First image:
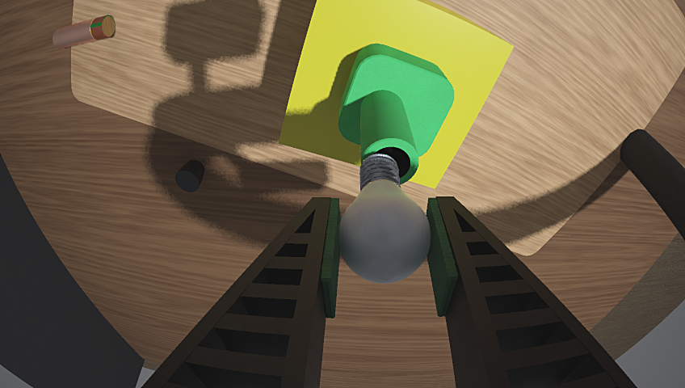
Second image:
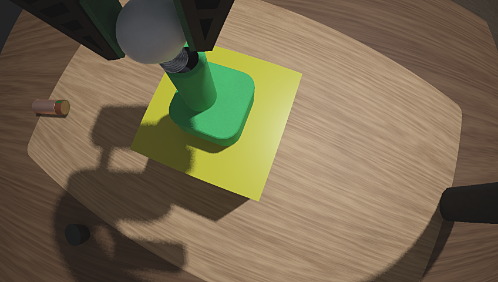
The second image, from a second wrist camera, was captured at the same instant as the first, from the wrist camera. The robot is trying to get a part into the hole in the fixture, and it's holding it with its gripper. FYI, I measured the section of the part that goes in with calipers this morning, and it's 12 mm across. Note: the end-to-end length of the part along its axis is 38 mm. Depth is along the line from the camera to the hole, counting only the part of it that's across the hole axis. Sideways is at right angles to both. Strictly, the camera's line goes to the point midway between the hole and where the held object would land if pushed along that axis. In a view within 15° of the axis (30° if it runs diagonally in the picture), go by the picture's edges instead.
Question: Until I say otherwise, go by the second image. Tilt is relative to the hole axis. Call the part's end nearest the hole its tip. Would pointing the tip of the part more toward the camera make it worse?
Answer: No
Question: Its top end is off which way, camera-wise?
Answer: Toward the camera.
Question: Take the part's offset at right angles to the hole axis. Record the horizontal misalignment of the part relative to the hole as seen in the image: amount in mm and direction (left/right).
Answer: 3.4 mm left
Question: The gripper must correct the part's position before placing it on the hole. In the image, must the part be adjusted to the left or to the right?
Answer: To the right
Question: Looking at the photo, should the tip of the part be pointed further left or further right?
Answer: It should be pointed further left.
